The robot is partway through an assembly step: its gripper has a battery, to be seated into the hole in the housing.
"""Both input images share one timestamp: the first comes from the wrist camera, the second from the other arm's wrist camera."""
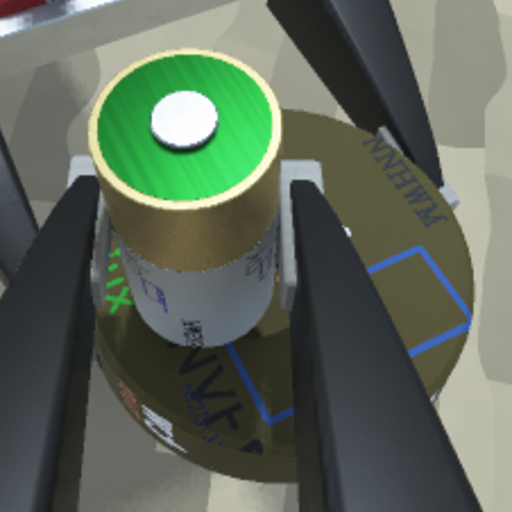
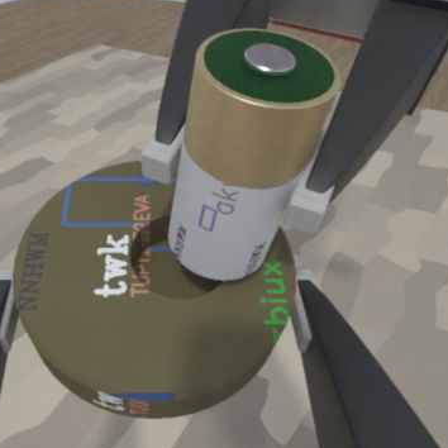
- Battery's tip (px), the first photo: [202, 278]
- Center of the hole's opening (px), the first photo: [245, 270]
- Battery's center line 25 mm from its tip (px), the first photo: [195, 213]
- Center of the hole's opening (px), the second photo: [180, 253]
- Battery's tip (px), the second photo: [217, 239]
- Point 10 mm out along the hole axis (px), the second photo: [182, 232]
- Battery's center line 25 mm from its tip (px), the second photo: [238, 168]
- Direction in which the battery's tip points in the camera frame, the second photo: [-0.08, 0.62, 0.78]
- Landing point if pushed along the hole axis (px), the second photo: [215, 251]
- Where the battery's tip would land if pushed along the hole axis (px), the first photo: [202, 293]

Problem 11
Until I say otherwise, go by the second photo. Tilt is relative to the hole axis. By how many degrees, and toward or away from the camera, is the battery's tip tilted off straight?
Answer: 4 degrees, toward the camera.

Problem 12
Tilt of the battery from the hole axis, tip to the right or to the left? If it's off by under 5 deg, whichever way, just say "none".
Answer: none

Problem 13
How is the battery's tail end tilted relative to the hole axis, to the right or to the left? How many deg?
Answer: 4 deg right

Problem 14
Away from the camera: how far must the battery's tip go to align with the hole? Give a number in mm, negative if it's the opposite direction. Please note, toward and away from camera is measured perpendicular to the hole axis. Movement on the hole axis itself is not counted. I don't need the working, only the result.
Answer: -2.4

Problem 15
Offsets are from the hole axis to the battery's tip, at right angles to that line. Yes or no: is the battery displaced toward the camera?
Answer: No

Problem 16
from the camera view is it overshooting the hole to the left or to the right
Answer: to the right

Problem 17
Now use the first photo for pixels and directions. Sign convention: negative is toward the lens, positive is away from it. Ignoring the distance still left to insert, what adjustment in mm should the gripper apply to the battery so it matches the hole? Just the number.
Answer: 5.1

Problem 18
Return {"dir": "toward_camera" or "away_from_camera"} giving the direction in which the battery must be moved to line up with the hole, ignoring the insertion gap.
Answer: {"dir": "away_from_camera"}
